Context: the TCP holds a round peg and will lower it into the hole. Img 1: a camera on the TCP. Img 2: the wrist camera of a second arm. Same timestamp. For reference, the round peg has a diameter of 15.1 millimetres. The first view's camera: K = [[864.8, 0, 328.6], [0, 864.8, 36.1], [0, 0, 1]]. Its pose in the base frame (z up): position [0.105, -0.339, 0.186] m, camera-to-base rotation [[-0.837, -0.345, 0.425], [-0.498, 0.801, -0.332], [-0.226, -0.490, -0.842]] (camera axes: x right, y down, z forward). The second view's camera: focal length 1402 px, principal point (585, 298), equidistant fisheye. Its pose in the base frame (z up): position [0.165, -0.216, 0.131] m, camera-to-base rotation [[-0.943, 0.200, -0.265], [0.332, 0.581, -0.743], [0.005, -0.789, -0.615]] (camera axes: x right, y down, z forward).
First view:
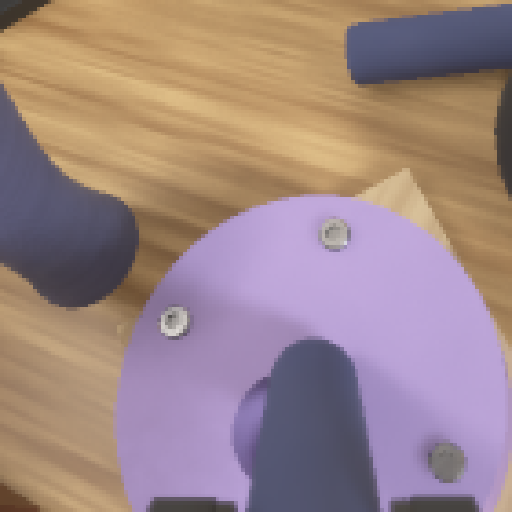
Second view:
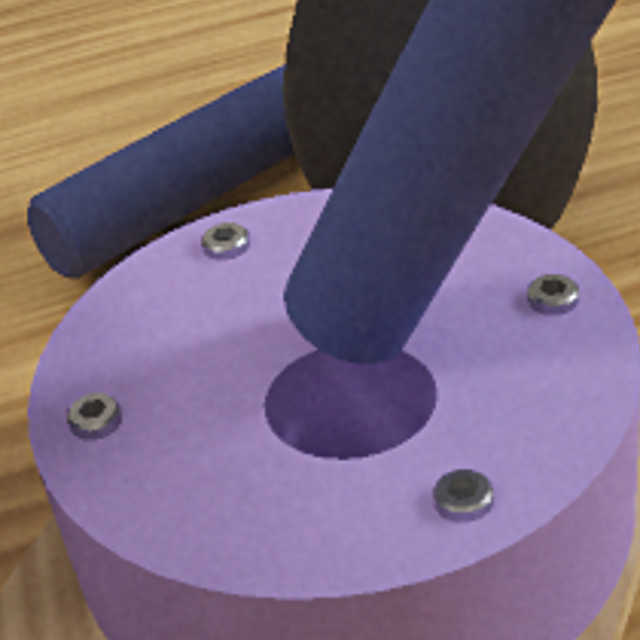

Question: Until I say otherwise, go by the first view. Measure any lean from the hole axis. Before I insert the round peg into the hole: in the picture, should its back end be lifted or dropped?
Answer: Lifted

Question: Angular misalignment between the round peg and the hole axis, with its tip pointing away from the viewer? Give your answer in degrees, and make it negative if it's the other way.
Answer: 23

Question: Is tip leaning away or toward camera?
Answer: away

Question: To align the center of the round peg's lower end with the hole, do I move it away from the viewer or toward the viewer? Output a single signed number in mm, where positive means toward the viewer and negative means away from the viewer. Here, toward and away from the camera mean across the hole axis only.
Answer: -2

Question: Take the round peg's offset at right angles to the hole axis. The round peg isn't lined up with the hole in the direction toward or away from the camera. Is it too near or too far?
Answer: Too near
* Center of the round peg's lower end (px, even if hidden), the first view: (313, 381)
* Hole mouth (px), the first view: (285, 429)
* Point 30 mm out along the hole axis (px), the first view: (228, 407)
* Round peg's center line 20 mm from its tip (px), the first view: (313, 420)
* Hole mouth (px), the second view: (350, 398)
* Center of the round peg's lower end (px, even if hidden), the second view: (343, 317)
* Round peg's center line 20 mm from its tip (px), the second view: (411, 194)
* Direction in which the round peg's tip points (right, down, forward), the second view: [-0.46, 0.64, 0.61]
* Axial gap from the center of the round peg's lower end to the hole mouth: 4 mm
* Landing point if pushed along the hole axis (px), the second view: (347, 345)
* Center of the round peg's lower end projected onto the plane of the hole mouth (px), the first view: (319, 385)
